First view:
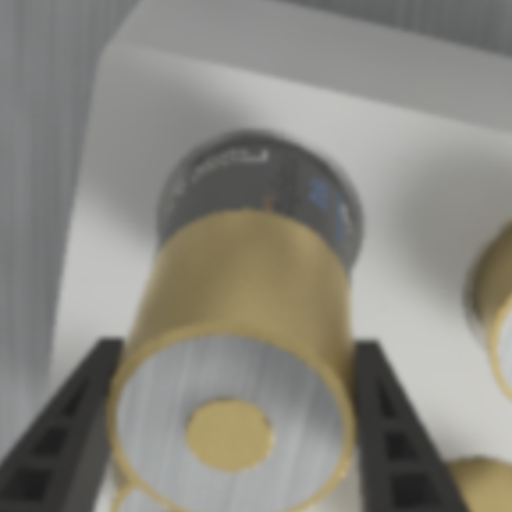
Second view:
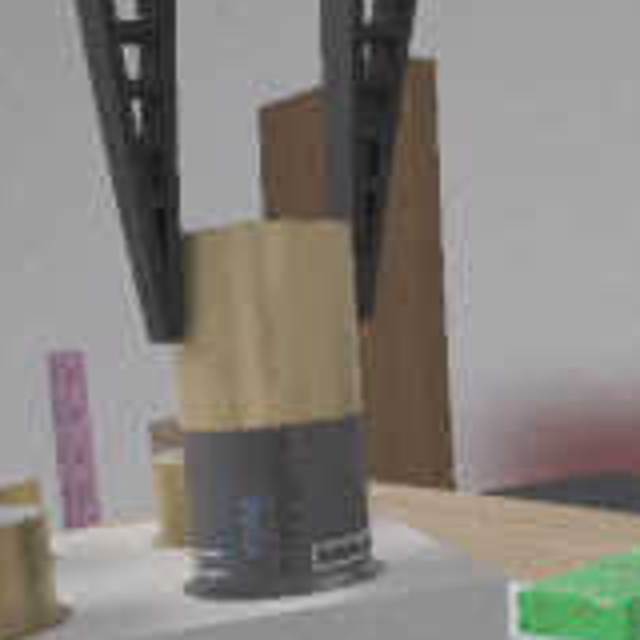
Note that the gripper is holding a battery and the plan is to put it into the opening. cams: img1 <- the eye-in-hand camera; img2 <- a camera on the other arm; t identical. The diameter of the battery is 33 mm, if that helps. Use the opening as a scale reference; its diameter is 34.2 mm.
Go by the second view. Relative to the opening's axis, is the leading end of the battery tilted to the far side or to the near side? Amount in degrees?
0 degrees
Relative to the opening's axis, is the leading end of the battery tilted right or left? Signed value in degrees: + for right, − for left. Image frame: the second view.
0
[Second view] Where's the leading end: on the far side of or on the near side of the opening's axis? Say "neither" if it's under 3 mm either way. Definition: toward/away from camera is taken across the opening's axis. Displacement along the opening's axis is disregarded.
neither
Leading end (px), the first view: x=258, y=232
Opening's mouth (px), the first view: x=259, y=227
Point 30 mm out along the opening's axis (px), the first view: x=247, y=308
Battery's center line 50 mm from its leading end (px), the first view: x=236, y=386
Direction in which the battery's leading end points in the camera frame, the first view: [0.00, -0.33, 0.94]
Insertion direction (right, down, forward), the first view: [0.00, -0.33, 0.94]
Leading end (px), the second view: x=283, y=564
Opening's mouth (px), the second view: x=284, y=575
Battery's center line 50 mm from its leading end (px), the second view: x=262, y=289
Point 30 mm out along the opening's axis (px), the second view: x=270, y=412
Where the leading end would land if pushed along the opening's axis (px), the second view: x=285, y=575
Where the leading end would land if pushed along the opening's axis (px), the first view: x=259, y=227
